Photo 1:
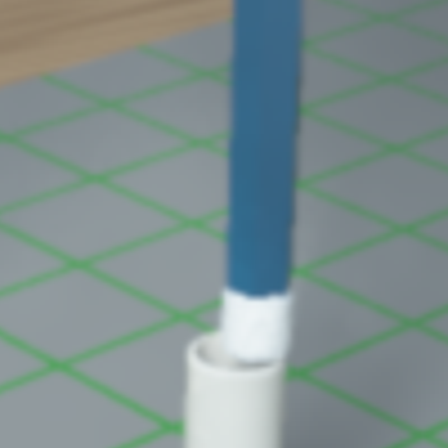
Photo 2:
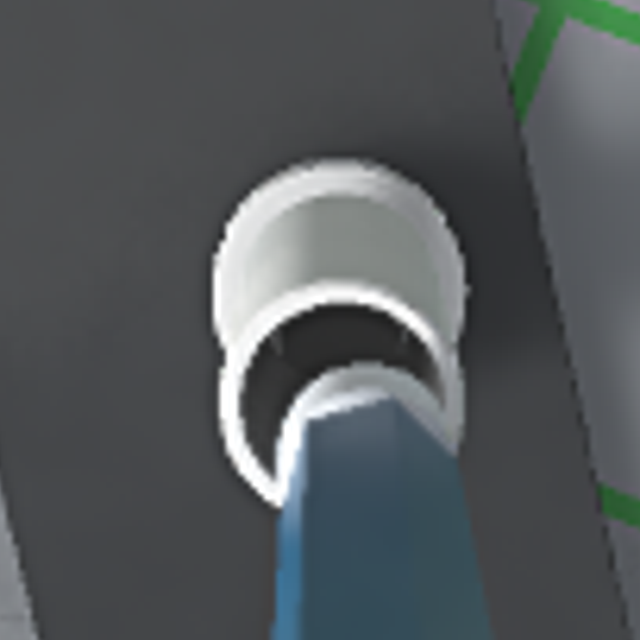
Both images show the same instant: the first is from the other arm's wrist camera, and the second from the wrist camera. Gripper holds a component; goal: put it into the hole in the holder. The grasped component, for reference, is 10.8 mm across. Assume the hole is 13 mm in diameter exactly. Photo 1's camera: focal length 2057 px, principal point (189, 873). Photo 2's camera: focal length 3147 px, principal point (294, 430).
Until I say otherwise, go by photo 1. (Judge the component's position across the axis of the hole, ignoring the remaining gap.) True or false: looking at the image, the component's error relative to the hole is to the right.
True
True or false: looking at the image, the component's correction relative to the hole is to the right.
False
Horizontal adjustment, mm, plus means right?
-3.0 mm
